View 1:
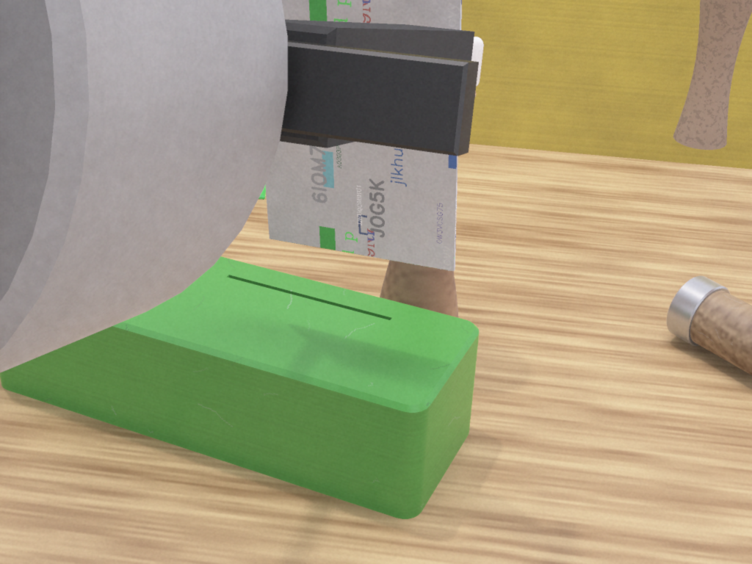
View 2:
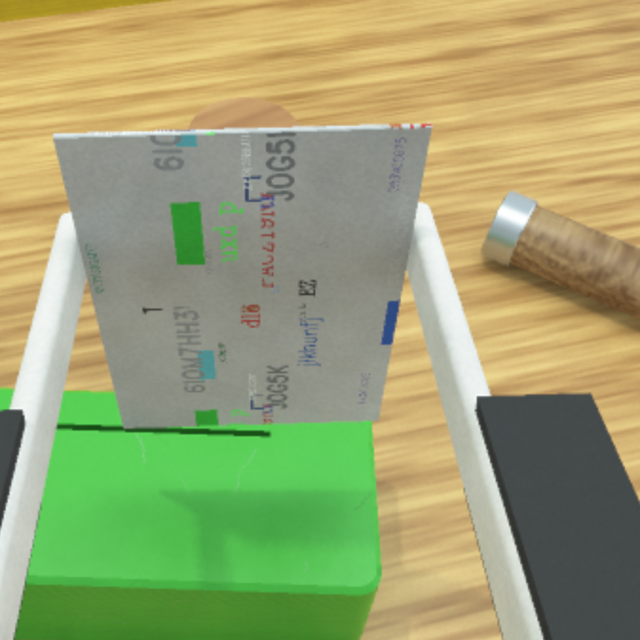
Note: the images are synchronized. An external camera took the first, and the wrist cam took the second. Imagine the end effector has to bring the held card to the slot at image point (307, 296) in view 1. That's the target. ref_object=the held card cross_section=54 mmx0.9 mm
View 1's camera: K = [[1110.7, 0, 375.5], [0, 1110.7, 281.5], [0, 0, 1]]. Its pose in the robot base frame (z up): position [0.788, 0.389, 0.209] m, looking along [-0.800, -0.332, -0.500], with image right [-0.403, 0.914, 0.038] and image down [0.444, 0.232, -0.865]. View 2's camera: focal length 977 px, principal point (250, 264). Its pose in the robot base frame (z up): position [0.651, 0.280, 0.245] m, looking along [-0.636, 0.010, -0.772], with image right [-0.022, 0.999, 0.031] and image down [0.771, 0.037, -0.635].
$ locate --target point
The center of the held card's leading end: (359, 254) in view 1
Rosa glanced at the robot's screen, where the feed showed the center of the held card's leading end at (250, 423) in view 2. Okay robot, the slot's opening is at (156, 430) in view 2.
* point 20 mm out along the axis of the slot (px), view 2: (153, 385)
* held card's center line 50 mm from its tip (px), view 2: (246, 281)
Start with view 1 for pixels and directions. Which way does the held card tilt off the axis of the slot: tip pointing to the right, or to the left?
right
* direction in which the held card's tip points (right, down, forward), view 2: [0.01, 0.61, 0.79]
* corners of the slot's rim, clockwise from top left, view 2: (46, 423), (267, 431), (267, 436), (45, 429)
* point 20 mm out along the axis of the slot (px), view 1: (307, 237)
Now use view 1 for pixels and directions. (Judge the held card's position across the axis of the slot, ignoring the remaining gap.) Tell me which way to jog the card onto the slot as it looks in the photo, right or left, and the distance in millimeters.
Left, 14.7 millimeters
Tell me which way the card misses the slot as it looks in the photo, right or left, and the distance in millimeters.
Right, 14.7 millimeters
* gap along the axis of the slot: 26.2 mm
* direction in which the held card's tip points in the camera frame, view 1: [0.01, 0.86, 0.51]
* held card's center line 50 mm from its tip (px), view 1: (355, 79)
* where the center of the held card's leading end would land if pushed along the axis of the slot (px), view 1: (356, 335)
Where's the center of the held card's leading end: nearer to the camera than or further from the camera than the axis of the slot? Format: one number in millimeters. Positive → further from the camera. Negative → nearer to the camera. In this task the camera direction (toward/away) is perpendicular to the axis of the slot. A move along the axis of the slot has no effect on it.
-20.7
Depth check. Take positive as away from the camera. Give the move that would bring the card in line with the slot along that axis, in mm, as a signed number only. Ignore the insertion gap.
+20.7
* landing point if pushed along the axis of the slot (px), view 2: (247, 480)
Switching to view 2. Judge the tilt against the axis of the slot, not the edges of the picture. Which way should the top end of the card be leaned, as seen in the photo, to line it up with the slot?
Right
